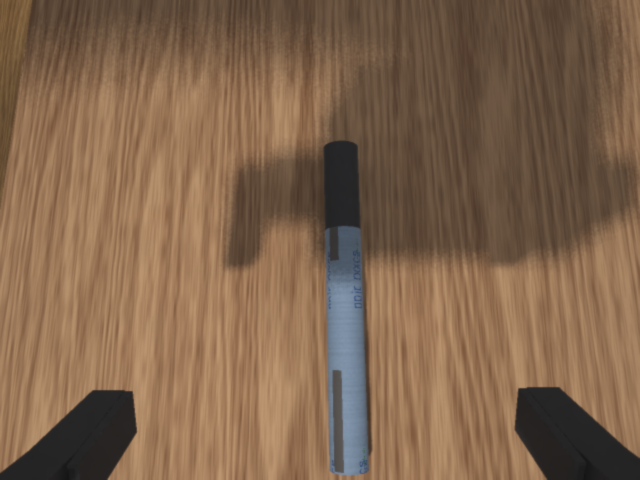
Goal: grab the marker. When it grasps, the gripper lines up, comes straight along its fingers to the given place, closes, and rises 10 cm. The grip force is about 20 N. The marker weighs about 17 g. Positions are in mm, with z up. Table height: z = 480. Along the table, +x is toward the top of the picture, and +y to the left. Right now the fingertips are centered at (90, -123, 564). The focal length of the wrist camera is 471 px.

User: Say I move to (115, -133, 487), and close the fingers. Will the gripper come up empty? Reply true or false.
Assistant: false

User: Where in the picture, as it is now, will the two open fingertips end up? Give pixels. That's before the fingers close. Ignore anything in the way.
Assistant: (232, 325) and (462, 323)

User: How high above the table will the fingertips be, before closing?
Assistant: 7 mm
